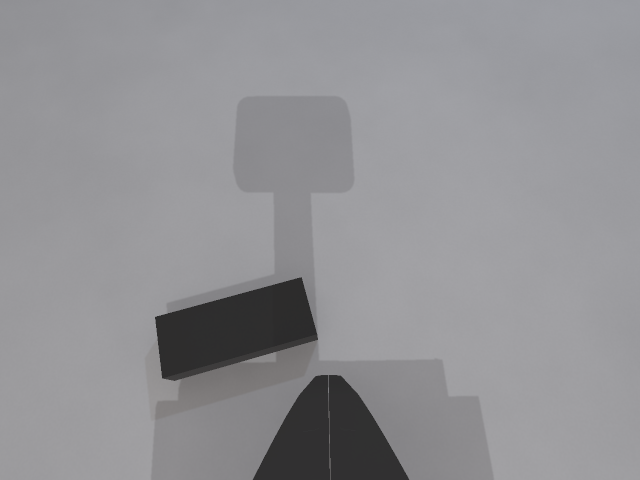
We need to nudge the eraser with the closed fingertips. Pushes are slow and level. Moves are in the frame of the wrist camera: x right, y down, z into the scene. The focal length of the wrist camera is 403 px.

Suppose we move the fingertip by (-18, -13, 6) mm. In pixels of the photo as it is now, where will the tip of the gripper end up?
(275, 334)

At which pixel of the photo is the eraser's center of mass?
(238, 328)

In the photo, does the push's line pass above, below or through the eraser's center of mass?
Above it

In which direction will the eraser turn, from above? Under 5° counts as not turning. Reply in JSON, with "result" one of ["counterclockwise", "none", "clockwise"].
{"result": "counterclockwise"}
